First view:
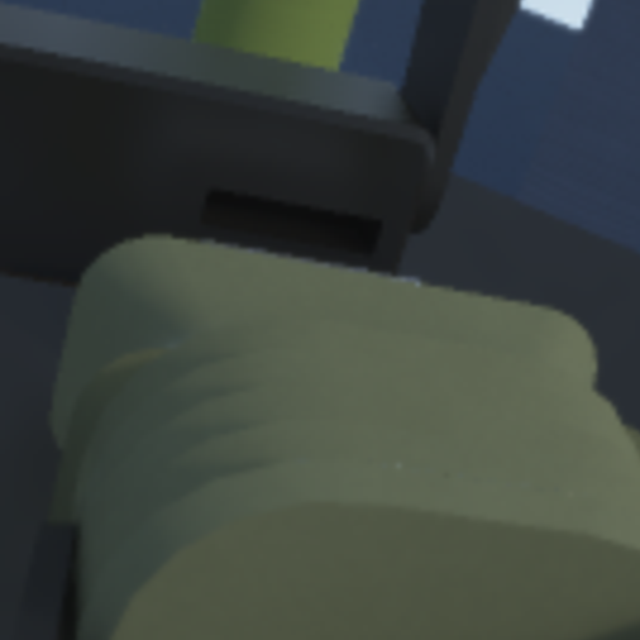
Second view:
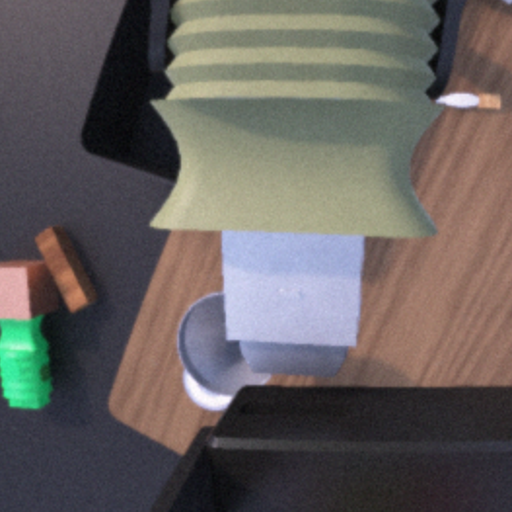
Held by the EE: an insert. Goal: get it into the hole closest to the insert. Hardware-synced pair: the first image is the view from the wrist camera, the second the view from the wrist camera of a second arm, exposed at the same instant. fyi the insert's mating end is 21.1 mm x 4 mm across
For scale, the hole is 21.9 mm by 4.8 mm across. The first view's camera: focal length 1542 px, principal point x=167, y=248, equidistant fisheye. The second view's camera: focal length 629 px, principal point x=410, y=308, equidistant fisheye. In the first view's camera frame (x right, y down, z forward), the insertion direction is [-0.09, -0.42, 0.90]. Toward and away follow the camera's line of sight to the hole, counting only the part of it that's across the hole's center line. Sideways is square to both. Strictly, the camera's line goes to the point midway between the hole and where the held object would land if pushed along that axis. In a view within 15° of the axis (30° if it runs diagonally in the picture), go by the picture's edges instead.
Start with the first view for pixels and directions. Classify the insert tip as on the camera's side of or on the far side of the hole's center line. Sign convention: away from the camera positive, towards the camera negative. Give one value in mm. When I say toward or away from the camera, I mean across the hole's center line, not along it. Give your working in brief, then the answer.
The first view: tip at x=293, y=269, hole at x=292, y=222
The second view: tip at x=294, y=372, hole at x=293, y=409
Let g be the gap along the axis, d the offset away from the first view's camera, and s the offset to the right in the first view
s ≈ -1.9 mm
In the first view it looks 5.1 mm out along the axis: 0.44 g + 0.9 d + 0.01 s = 5.1
In the second view it looks 7.5 mm out along the axis: 0.91 g + 0.38 d - 0.16 s = 7.5
Solving: g = 7.0 mm, d = 2.3 mm
So: 2.3
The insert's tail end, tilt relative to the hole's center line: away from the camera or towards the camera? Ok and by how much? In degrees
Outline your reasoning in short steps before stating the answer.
If it were straight, the insert would be seen about 27° from end-on
It's seen about 26° from end-on
Its tail end leans 27 - 26 = 1° towards the camera, so its tip points away from the camera
So: towards, 1°
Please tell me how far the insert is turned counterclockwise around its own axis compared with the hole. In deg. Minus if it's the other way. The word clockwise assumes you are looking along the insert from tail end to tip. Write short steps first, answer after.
Across its tip, its midline runs from x=223, y=256 to x=361, y=282
Matched to the hole, that would run from x=224, y=255 to x=361, y=283
So it's rolled about 1° counterclockwise
So: 1
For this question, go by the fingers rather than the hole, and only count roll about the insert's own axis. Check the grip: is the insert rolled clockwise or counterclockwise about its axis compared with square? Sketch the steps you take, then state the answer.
Across its tip, its midline runs from x=223, y=256 to x=361, y=282
Square in the fingers, that would run from x=222, y=273 to x=364, y=265
So it's rolled about 15° clockwise
So: clockwise
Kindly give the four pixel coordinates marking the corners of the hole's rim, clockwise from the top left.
x=208, y=187, x=384, y=220, x=372, y=256, x=198, y=224
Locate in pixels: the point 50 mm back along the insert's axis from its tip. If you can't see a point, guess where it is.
x=358, y=508
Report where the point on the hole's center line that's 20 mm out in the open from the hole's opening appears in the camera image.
x=323, y=297
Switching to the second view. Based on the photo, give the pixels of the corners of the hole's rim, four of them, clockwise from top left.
x=243, y=403, x=348, y=405, x=346, y=415, x=237, y=413
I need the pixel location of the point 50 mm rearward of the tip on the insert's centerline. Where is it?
x=298, y=115
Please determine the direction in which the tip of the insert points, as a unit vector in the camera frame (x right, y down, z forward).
[-0.05, 0.96, 0.27]
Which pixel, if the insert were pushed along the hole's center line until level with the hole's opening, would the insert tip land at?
x=296, y=403
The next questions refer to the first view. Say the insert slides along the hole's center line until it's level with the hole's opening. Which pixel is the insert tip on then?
x=283, y=244
